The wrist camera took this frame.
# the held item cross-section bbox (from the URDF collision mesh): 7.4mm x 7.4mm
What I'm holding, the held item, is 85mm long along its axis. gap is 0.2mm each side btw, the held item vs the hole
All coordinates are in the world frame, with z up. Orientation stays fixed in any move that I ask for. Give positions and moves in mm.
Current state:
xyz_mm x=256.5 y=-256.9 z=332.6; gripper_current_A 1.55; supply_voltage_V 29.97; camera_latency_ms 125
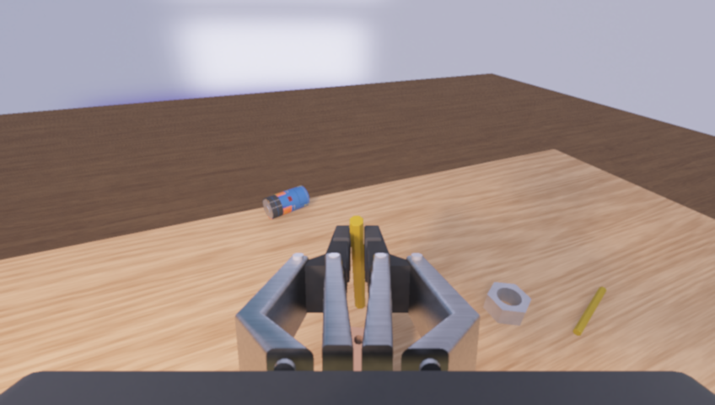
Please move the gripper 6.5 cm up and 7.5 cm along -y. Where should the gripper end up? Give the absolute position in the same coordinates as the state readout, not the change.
x=256.5 y=-331.9 z=397.6
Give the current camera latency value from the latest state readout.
125 ms
